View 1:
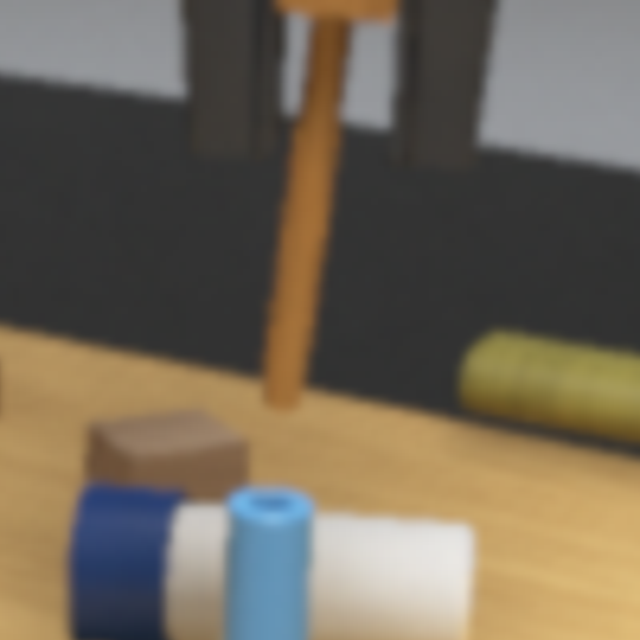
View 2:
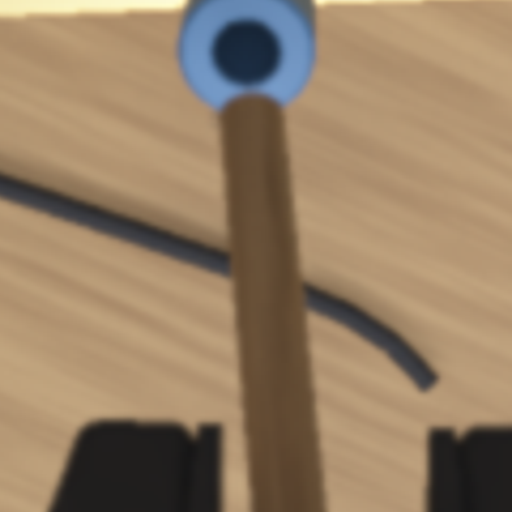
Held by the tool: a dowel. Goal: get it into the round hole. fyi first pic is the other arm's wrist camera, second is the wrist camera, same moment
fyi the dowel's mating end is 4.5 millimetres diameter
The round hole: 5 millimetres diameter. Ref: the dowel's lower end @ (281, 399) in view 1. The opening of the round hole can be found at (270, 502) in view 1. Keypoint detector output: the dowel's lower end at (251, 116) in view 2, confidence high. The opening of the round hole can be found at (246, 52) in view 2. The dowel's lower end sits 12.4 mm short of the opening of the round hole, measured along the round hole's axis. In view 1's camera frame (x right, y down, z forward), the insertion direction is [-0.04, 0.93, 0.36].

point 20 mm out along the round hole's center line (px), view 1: (277, 332)
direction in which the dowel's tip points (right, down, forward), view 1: [-0.11, 0.71, 0.70]
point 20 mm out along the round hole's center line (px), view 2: (237, 153)
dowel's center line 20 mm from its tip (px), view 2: (272, 336)
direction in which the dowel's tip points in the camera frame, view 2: [-0.09, -0.75, 0.66]
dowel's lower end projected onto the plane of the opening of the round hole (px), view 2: (256, 56)
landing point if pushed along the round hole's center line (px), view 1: (277, 503)
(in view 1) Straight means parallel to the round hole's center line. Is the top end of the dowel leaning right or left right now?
Right
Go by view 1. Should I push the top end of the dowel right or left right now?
Left
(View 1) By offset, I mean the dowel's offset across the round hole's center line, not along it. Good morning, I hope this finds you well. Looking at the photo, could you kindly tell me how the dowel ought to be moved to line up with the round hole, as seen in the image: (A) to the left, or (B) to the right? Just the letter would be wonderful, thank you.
A
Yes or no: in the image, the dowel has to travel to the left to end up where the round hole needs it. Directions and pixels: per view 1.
Yes
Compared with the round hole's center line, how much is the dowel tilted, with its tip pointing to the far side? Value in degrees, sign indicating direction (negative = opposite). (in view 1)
+23
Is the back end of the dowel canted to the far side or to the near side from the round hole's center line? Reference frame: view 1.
near side
